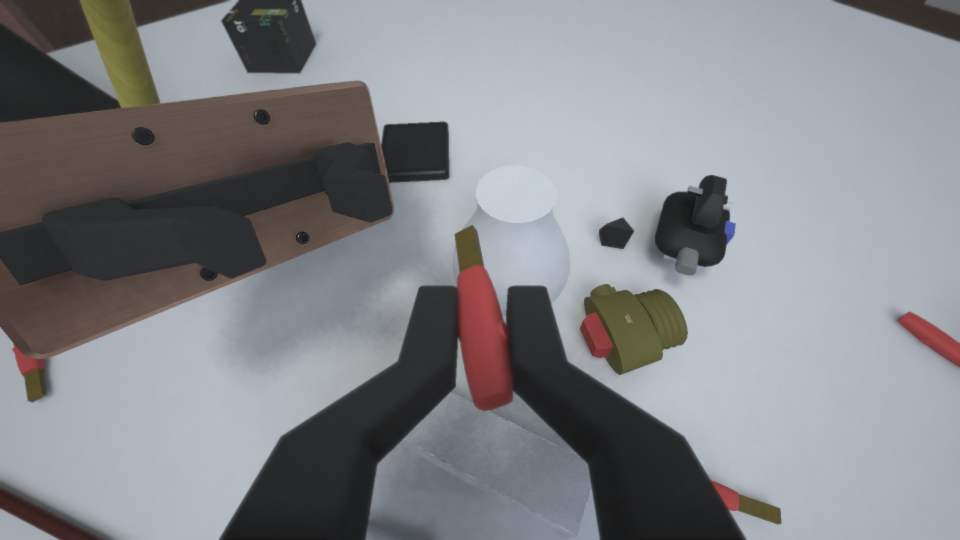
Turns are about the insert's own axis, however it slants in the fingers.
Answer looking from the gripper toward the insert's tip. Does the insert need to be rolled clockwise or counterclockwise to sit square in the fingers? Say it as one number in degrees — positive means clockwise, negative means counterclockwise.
28

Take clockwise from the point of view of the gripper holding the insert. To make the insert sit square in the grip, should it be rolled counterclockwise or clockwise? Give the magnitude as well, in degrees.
28 degrees clockwise
